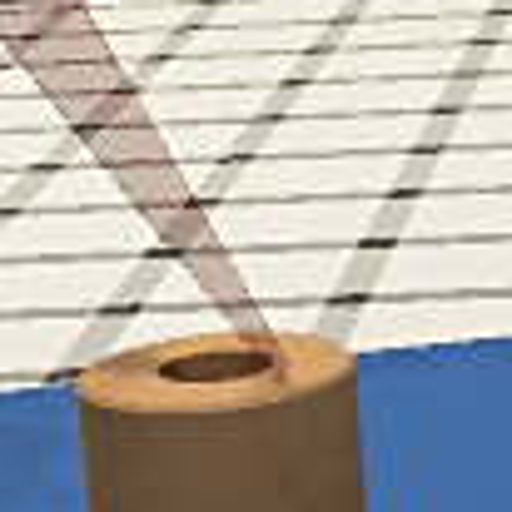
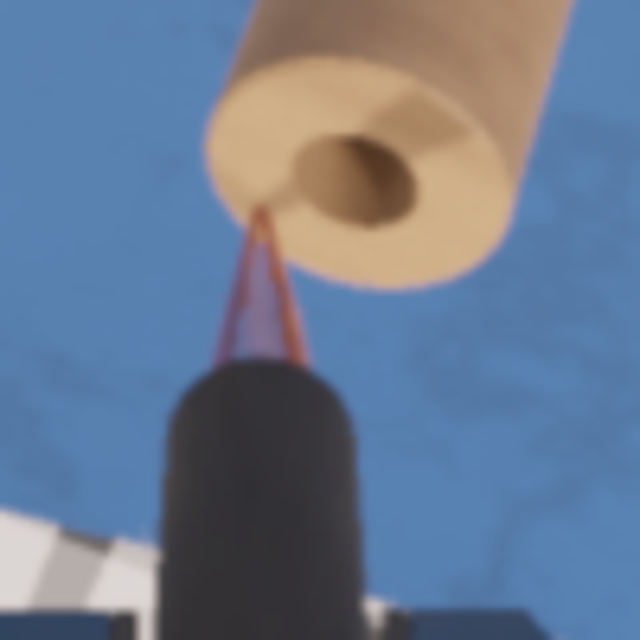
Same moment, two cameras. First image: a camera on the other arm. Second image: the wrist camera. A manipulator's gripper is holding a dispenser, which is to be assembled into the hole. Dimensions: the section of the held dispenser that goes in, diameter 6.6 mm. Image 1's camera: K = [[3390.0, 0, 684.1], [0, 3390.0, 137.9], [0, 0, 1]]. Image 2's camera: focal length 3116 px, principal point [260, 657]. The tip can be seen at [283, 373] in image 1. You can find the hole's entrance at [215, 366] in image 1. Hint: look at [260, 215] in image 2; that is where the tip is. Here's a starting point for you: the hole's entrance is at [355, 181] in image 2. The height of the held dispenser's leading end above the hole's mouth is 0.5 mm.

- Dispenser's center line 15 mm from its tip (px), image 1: [149, 176]
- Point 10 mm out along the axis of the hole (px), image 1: [201, 215]
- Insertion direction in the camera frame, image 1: [0.06, 0.98, 0.21]
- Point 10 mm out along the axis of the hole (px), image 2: [312, 309]
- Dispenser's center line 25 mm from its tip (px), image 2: [260, 375]
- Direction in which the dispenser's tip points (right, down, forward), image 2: [0.00, -0.45, 0.89]
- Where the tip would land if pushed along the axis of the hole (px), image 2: [262, 209]
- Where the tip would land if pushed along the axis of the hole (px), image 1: [284, 381]

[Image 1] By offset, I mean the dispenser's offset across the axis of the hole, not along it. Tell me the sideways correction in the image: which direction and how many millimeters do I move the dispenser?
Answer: Left, 4.2 mm

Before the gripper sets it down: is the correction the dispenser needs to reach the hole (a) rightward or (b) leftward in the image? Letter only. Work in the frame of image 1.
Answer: b

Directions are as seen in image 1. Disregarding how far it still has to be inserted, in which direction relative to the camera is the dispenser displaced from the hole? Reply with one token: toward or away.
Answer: toward

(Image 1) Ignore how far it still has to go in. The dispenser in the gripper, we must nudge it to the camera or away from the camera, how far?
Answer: Away from the camera, 5.1 mm.

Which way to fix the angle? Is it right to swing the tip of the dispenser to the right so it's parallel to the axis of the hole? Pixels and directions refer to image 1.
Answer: No

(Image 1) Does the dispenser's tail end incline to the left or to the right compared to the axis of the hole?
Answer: Left

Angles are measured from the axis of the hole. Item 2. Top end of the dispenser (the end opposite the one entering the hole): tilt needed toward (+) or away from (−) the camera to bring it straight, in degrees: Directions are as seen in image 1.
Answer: 11.8°
